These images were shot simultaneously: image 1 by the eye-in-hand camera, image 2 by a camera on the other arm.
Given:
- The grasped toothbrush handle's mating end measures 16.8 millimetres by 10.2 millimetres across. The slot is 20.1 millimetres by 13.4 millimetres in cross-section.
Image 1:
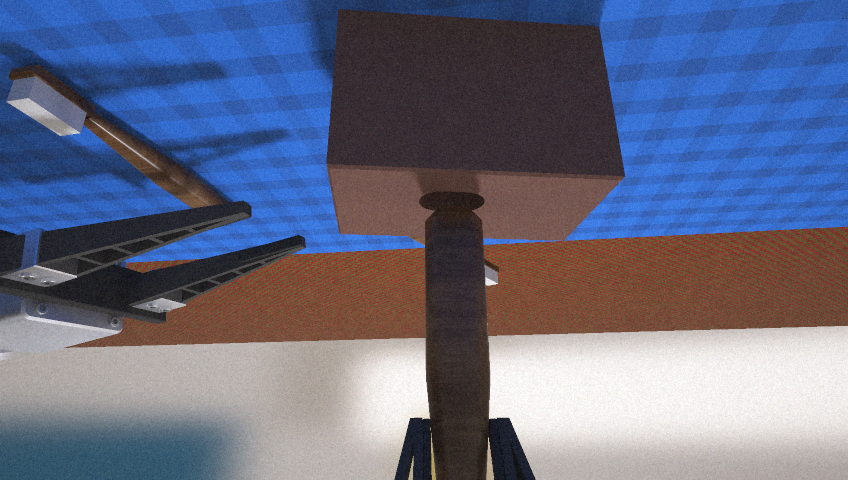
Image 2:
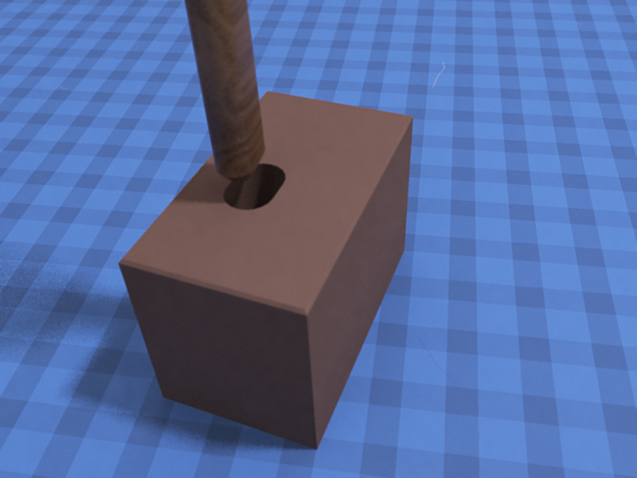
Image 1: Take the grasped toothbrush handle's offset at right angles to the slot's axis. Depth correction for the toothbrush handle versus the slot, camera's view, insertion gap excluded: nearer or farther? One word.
farther
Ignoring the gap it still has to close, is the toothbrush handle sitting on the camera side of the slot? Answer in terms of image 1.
Yes
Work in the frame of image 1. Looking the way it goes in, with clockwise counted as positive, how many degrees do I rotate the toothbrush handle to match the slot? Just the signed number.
+4
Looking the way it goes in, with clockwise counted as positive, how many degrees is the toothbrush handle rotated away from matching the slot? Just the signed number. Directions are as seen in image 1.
-4
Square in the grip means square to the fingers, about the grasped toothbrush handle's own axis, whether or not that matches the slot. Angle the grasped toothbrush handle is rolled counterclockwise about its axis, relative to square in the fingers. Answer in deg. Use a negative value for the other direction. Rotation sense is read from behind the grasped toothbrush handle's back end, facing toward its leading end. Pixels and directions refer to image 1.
0
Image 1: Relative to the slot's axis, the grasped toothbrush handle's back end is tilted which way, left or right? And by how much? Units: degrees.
0 deg
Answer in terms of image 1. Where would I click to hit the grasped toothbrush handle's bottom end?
(453, 210)
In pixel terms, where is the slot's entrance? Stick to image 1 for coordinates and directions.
(451, 201)
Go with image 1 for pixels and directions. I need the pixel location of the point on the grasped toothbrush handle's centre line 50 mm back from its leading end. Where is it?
(458, 385)
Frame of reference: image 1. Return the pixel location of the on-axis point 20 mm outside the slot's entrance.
(453, 264)
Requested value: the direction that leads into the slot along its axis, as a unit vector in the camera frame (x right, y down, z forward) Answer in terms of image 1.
[0.00, -0.93, 0.37]
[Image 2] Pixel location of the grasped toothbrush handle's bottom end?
(242, 170)
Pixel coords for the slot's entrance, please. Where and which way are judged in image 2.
(254, 185)
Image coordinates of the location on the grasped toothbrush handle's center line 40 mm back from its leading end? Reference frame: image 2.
(220, 22)
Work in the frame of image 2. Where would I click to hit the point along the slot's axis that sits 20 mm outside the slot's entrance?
(246, 120)
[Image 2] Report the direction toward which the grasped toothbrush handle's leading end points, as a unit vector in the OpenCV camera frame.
[0.05, 0.74, 0.67]
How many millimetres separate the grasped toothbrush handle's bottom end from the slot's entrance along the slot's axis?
4.2 mm
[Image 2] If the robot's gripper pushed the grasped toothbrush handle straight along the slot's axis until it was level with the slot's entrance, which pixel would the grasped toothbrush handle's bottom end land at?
(244, 183)
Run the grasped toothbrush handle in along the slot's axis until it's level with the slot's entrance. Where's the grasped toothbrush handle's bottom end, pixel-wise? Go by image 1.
(452, 197)
